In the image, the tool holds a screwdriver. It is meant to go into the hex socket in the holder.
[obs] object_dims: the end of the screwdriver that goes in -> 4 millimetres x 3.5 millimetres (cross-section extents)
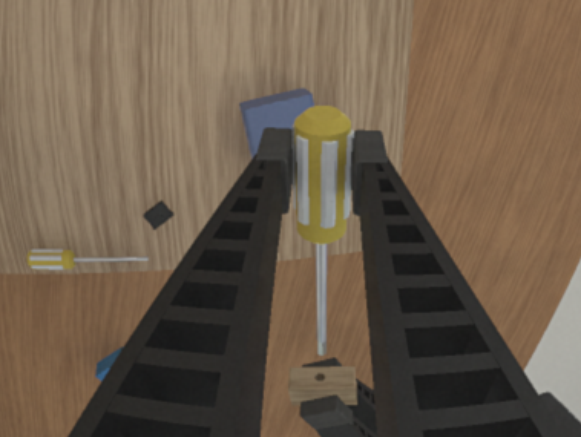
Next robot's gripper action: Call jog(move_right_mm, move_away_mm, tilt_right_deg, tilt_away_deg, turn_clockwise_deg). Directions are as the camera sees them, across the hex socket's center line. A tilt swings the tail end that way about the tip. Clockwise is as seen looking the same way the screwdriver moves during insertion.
jog(-2.1, -2.4, -3, 0, -22)

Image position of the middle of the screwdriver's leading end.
(321, 352)

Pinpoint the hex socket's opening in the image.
(319, 377)

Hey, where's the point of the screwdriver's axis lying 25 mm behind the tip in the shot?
(321, 315)

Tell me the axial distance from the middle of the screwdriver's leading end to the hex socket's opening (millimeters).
16.2

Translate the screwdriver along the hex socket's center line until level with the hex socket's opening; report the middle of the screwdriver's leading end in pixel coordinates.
(324, 372)

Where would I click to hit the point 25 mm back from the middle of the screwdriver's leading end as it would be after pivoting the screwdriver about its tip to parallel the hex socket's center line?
(317, 316)

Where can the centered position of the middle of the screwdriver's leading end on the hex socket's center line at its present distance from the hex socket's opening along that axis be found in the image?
(317, 357)
